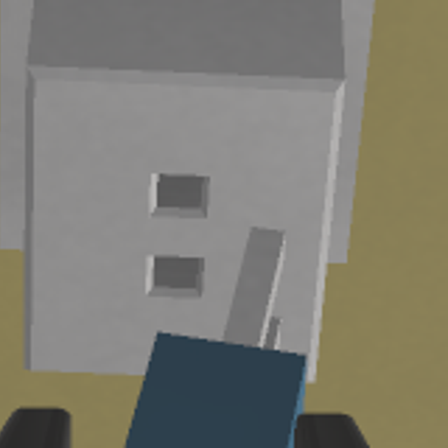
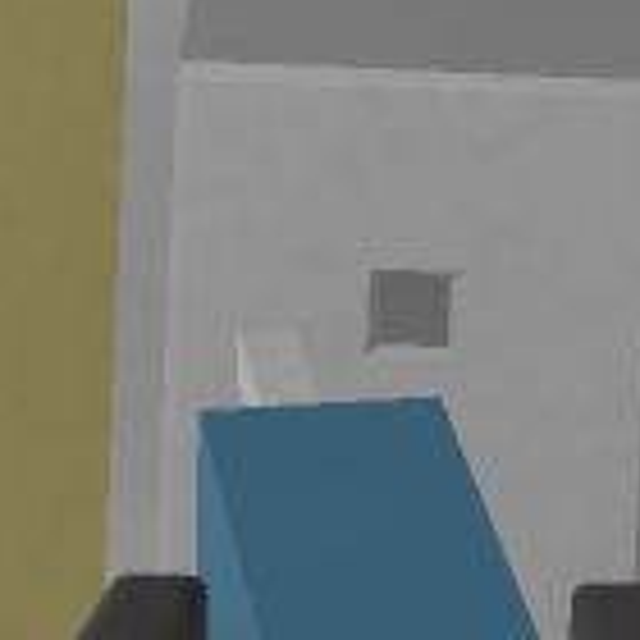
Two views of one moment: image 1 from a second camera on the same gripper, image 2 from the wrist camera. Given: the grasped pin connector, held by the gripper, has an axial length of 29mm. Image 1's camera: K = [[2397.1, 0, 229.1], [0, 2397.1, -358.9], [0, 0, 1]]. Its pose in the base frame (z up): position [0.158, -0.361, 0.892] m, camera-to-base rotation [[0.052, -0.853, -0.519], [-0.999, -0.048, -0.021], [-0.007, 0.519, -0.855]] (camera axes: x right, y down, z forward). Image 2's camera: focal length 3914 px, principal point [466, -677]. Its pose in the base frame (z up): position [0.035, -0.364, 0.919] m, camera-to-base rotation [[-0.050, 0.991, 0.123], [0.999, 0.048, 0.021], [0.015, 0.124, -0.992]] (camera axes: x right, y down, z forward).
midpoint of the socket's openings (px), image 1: [176, 237]
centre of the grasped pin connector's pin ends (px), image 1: [265, 285]
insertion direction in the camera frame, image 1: [0.01, -0.52, 0.85]
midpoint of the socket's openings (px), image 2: [410, 402]
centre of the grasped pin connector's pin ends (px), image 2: [264, 442]
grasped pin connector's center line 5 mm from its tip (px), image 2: [290, 529]
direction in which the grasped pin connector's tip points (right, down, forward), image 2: [-0.19, -0.18, 0.97]
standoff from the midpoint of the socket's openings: 3 mm
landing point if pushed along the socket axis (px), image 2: [267, 401]
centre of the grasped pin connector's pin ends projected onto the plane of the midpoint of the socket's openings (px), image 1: [265, 238]

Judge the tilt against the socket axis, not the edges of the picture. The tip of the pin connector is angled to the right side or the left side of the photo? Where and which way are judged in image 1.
It is angled to the right side.

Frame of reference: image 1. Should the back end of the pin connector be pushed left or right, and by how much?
Right, 10°

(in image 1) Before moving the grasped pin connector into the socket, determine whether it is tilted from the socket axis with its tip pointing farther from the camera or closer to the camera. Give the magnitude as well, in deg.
farther, 3 deg

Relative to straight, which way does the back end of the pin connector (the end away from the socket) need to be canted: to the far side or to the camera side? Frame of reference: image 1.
Far side

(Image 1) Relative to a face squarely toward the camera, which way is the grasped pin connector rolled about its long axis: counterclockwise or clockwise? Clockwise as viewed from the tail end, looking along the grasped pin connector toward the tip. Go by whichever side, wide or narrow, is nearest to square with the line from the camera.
counterclockwise

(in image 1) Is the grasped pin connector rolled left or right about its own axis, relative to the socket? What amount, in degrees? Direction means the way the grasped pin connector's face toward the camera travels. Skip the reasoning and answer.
left, 2 deg
